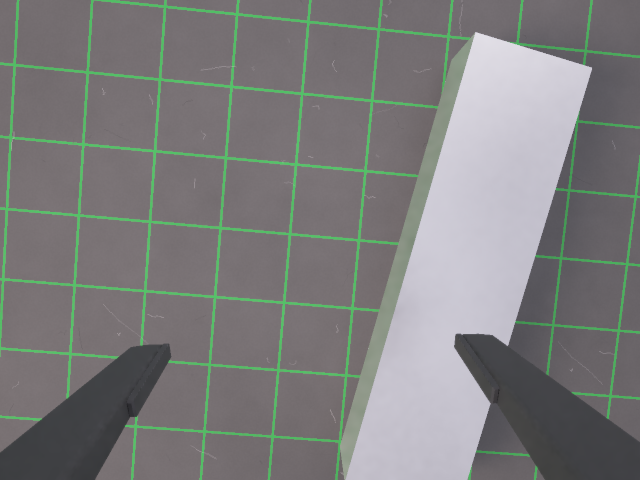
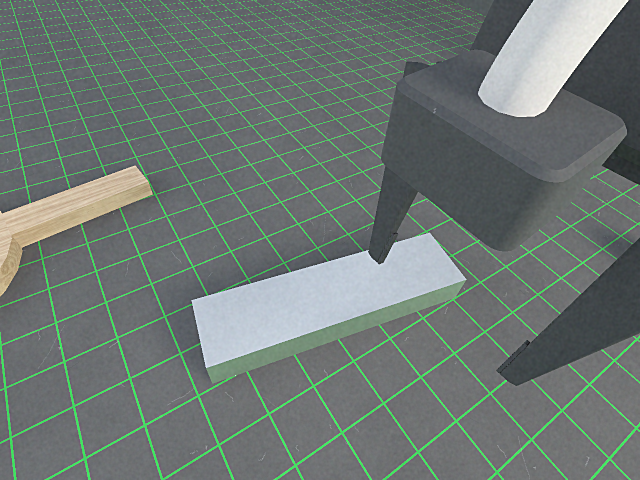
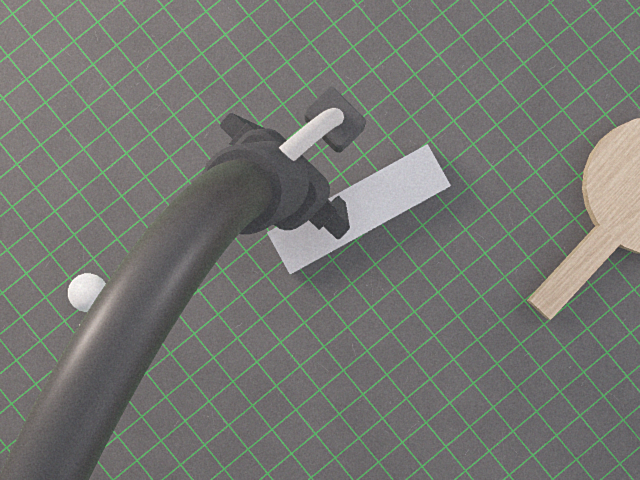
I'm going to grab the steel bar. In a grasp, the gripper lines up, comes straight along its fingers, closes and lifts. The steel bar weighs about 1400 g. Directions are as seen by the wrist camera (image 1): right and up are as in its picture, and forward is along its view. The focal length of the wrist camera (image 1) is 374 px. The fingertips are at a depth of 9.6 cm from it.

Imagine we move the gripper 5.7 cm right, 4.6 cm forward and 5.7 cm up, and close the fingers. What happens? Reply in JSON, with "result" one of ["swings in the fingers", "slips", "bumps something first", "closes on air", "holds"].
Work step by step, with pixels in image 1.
Open fingertips: (369, 164) and (558, 159)
Their height above the table: 1.7 cm
Way in: clear.
The fingers overlap it by 0.7 cm from their tips.
Width at the pads: 4.7 cm
Once gripped, the pads press on it about 15° from head-on.
Weight: about 1400 g
Center of mass: (454, 274)
That's more twist than the pads can resist.
Answer: {"result": "swings in the fingers"}
